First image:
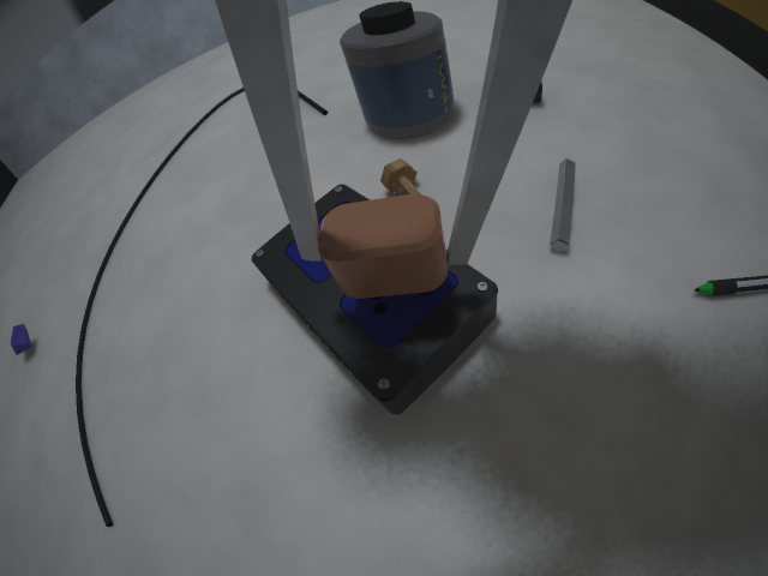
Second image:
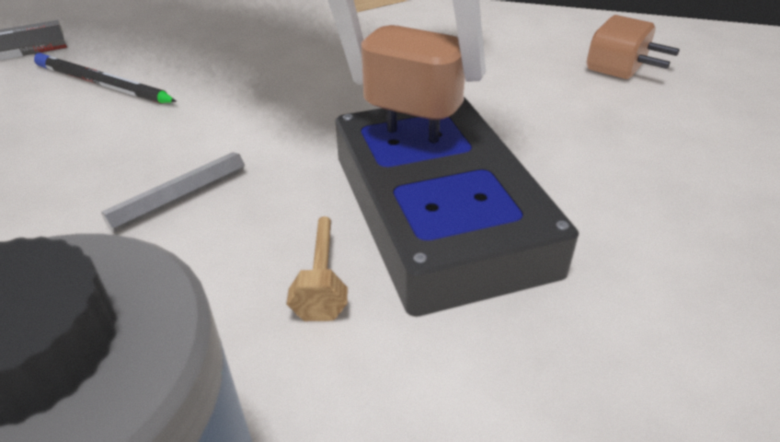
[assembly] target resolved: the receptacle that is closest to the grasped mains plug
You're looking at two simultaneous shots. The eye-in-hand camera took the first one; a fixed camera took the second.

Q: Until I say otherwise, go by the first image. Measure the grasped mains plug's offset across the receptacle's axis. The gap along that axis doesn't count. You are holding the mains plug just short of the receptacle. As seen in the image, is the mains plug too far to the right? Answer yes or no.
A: Yes
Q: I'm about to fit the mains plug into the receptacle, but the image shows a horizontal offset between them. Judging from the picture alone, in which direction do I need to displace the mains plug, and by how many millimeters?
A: Left, 1.2 mm.
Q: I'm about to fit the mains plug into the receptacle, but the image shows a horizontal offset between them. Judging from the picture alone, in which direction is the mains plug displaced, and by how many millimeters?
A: Right, 1.2 mm.
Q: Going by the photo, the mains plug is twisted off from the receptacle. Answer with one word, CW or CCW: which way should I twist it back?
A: CCW
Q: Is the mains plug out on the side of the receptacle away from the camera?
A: No
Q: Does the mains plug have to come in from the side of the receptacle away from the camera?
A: No
